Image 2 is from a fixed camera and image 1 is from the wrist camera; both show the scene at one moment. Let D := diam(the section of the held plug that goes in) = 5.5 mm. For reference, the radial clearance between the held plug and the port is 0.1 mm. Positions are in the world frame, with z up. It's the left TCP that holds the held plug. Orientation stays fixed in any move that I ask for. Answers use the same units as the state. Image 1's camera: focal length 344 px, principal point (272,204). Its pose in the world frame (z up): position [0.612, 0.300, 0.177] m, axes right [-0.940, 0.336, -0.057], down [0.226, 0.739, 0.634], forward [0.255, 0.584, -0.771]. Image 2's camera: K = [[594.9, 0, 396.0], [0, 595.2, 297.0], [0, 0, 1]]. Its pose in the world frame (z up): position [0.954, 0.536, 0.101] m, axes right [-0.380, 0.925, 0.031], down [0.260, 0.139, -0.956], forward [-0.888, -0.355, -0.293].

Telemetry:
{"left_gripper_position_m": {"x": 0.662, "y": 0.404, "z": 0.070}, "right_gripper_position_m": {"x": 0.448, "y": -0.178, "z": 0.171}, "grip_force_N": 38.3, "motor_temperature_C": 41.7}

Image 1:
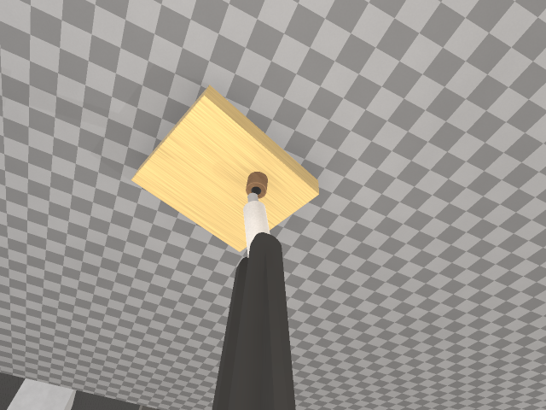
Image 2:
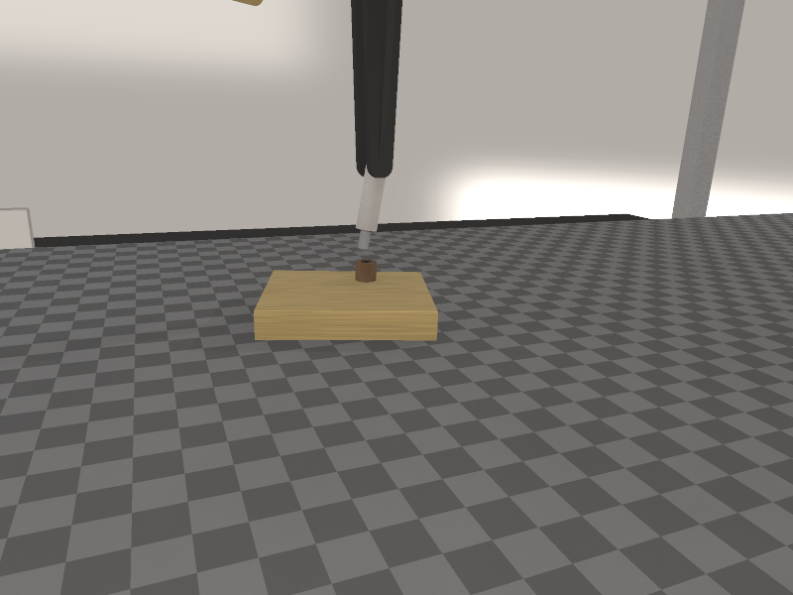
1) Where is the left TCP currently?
{"x": 0.662, "y": 0.404, "z": 0.070}

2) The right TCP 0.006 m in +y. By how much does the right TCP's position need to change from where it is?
{"x": 0.000, "y": 0.006, "z": 0.000}
